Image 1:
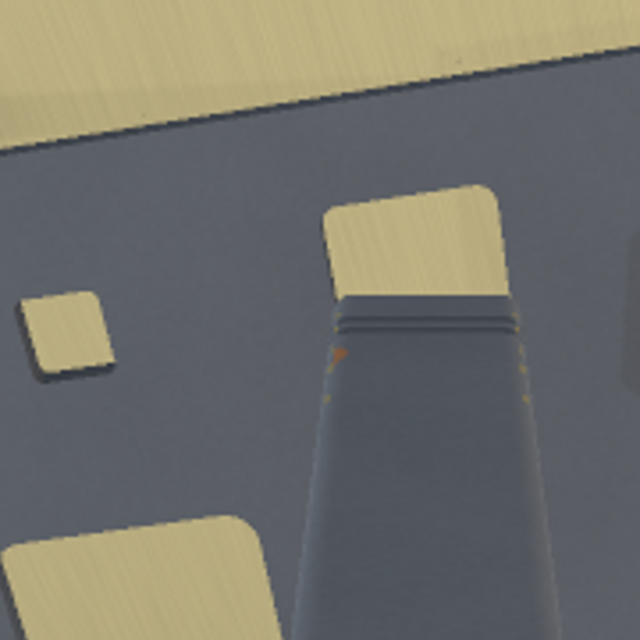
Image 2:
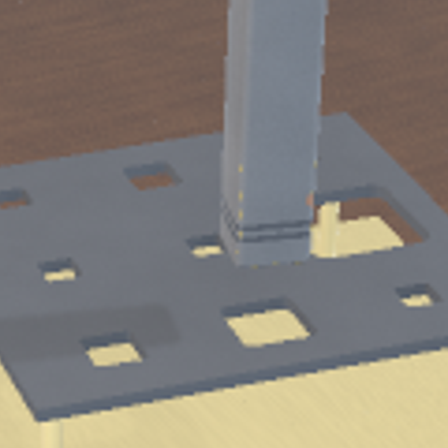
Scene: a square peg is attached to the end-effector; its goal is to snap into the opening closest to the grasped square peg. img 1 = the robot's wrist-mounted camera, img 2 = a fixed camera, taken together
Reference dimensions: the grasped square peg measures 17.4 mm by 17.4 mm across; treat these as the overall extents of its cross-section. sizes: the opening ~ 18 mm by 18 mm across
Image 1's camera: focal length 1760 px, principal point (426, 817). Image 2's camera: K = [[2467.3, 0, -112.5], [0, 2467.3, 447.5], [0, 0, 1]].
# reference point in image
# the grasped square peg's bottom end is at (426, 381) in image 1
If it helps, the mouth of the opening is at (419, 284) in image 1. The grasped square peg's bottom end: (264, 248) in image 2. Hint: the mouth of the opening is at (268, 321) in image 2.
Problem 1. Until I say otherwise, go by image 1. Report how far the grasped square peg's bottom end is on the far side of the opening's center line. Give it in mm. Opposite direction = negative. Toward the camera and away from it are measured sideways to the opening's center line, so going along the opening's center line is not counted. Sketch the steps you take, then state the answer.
Image 1: tip at (426, 381), opening at (419, 284)
Image 2: tip at (264, 248), opening at (268, 321)
Let g be the gap along the axis, d the offset away from image 1's camera, and s the offset to the right in image 1
s ≈ 1.1 mm
In image 1 it looks 8.8 mm out along the axis: 0.31 g + 0.95 d - 0.01 s = 8.8
In image 2 it looks 16.4 mm out along the axis: 0.86 g + 0.5 d - 0.12 s = 16.4
Solving: g = 17.1 mm, d = 3.7 mm
Answer: 3.7

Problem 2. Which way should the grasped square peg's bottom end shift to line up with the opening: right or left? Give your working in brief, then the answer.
Tip at (426, 381), opening at (419, 284)
Gap along the axis ≈ 17.1 mm
Pushed straight in, it lands at (428, 319)
Its miss has a component of 10.4 px right
Scale that way ≈ 9.7 px/mm
Offset = 10.4 / 9.7 = 1.1 mm
Answer: Left

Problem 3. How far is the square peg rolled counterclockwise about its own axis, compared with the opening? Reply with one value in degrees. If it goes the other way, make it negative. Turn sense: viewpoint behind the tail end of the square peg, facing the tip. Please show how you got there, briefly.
Across its tip, its midline runs from (346, 381) to (507, 381)
Matched to the opening, that would run from (347, 392) to (506, 369)
So it's rolled about 9° clockwise
Answer: -9
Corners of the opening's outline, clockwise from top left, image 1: (316, 210), (494, 182), (517, 356), (348, 380)
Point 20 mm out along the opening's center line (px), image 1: (416, 354)
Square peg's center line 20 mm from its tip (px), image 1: (426, 466)
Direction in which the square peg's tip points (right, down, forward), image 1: [0.00, -0.57, 0.82]
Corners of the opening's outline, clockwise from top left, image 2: (216, 308), (288, 295), (320, 334), (246, 347)
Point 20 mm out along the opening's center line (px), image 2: (273, 245)
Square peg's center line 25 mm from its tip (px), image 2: (269, 150)
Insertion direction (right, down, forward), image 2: [0.03, 0.83, 0.56]
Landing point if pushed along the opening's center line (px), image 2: (260, 313)
